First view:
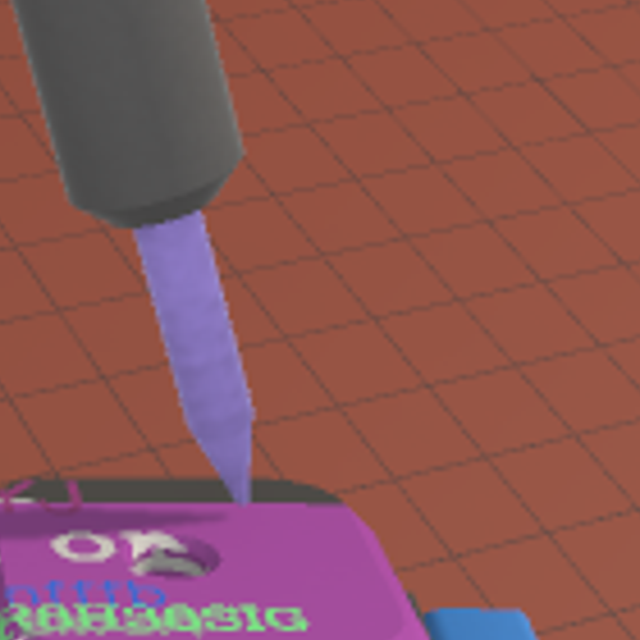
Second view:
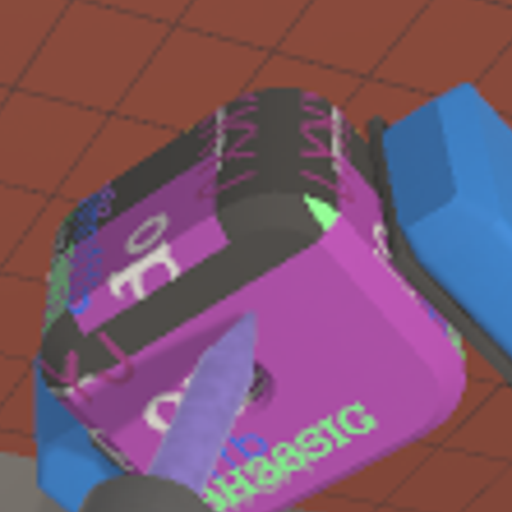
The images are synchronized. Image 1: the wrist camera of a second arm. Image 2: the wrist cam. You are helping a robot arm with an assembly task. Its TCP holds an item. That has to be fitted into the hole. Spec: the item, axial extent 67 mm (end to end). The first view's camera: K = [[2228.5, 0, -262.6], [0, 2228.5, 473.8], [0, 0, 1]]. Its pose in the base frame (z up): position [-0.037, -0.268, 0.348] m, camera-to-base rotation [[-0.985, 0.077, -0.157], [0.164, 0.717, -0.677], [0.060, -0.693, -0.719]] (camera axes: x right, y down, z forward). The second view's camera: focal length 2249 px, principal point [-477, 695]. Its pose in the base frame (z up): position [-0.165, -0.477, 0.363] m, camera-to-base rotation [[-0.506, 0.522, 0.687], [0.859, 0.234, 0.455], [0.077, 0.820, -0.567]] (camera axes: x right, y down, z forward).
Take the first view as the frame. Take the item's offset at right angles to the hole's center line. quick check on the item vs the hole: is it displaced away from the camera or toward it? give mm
away from the camera, 6.5 mm
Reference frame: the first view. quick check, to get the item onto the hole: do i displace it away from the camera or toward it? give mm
toward the camera, 6.5 mm
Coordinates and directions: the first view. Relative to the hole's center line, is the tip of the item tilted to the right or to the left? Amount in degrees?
18° right
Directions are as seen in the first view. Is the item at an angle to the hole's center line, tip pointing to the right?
yes
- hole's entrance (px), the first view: [171, 555]
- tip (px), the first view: [243, 503]
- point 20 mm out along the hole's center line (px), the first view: [199, 250]
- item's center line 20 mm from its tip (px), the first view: [166, 217]
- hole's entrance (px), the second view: [234, 389]
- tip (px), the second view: [251, 313]
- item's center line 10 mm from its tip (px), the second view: [210, 404]
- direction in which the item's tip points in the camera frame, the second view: [0.46, -0.75, 0.47]
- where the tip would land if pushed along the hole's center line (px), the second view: [251, 307]
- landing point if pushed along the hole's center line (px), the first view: [241, 516]
